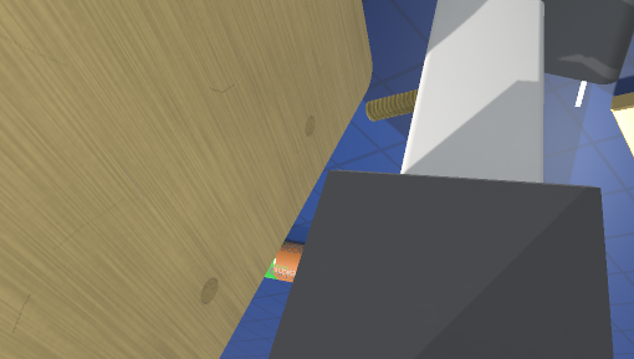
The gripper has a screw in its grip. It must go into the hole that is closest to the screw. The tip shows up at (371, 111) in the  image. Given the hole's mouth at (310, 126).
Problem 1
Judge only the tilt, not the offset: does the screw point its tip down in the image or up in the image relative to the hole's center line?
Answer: down
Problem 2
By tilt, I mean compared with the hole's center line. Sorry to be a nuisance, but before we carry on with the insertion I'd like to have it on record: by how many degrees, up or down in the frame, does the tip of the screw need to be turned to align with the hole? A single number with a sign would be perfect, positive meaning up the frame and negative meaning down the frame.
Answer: +21°
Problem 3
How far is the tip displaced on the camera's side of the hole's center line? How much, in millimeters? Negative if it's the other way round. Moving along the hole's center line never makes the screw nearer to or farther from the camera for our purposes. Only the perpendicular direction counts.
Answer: 7.9
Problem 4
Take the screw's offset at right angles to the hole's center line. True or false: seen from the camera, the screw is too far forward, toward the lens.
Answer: True
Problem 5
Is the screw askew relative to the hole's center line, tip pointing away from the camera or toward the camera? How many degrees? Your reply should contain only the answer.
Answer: 16 deg away
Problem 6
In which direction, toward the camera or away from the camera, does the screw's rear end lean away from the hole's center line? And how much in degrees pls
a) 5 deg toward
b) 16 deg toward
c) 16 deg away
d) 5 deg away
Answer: b
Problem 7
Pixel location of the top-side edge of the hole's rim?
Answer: (312, 115)
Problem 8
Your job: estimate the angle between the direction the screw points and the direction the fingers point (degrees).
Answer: 87
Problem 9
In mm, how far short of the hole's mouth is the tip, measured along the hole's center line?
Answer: 17.6 mm
